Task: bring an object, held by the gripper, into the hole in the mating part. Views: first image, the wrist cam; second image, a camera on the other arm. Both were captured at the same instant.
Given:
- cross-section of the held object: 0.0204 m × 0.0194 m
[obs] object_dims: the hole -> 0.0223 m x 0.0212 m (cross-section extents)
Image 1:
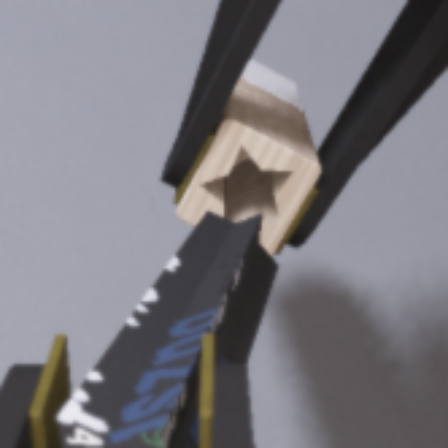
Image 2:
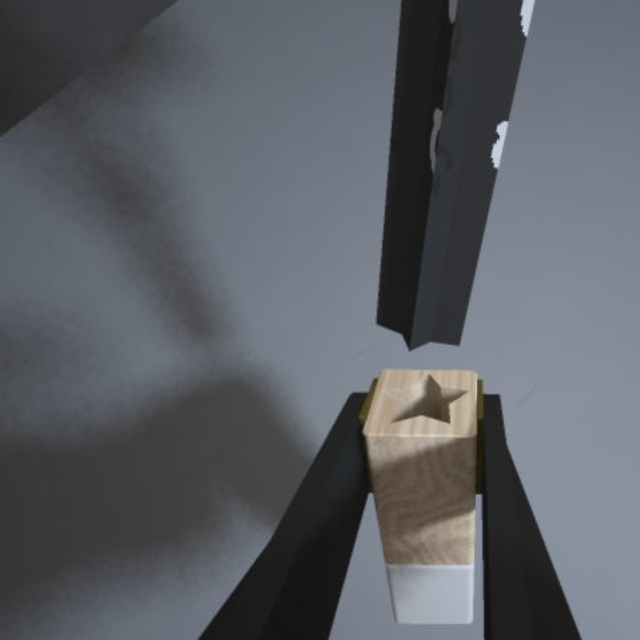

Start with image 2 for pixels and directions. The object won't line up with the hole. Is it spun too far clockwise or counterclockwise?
It's spun 27.4° too far counterclockwise.
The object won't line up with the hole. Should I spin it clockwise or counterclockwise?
Spin it 27.4° clockwise.
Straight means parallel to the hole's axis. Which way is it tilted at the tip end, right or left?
left
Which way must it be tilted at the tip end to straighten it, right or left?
right
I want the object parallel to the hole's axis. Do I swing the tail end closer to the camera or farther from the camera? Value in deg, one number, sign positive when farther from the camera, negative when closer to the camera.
3.9
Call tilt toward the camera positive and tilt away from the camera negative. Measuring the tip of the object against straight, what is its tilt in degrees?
-3.9°
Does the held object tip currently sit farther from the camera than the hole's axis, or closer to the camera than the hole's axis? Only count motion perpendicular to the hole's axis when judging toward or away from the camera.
farther
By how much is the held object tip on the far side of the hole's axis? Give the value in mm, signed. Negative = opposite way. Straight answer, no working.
8.6
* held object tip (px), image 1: (234, 248)
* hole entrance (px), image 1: (248, 192)
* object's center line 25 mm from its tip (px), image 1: (218, 281)
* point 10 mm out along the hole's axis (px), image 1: (249, 207)
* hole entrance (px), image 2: (424, 399)
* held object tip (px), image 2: (421, 328)
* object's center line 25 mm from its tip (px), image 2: (436, 225)
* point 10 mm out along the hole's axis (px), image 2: (422, 364)
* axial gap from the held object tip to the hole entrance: 14.9 mm
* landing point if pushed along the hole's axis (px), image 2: (424, 379)
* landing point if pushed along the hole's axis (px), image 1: (234, 224)
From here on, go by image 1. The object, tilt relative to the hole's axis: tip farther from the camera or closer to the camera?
farther
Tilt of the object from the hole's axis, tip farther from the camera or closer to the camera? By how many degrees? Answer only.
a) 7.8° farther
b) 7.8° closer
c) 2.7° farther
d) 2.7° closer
a
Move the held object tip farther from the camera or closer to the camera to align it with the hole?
closer
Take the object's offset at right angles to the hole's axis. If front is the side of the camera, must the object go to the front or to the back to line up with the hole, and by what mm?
To the front, 7.8 mm.
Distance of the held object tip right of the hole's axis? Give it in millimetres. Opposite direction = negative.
-3.7
